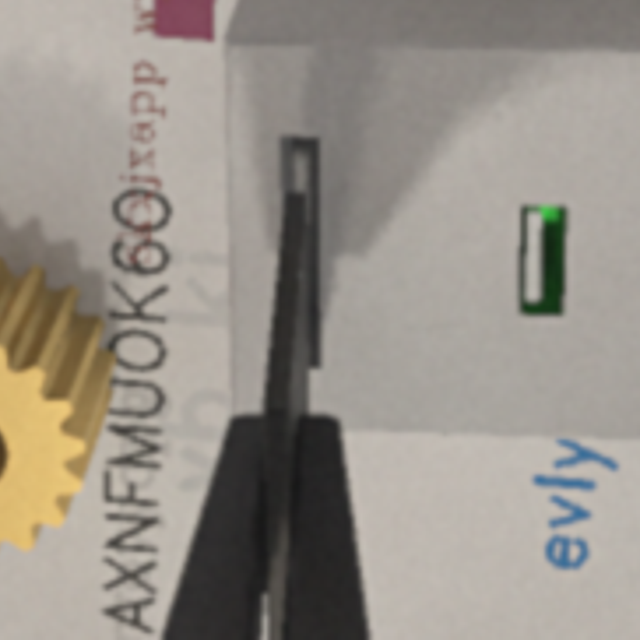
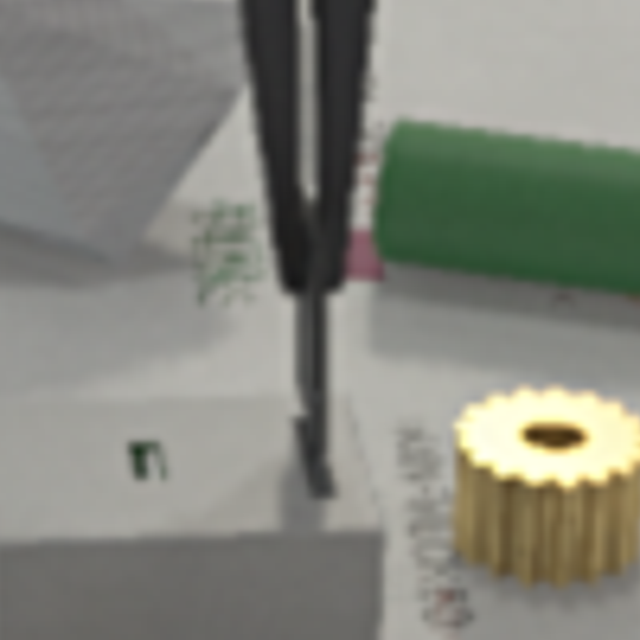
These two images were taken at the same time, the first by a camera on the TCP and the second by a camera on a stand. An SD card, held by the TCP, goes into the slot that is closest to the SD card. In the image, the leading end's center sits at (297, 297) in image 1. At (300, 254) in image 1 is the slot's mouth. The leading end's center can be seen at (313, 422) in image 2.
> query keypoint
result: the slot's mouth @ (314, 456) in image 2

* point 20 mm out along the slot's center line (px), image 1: (282, 366)
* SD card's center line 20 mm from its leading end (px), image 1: (286, 432)
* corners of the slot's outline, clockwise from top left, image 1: (279, 135), (319, 136), (321, 369), (282, 368)
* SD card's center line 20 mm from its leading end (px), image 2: (311, 293)
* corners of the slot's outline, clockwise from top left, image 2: (289, 415), (316, 414), (339, 497), (311, 498)
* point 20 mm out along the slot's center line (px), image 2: (318, 331)
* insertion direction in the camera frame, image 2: [-0.03, 0.81, 0.58]
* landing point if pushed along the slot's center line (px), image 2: (312, 448)
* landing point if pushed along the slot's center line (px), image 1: (300, 276)
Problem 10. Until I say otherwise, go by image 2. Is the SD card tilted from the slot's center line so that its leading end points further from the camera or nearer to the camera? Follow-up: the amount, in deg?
4° nearer
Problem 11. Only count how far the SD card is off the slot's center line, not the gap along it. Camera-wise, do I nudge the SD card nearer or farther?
nearer
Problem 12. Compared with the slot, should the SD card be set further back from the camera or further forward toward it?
Further forward
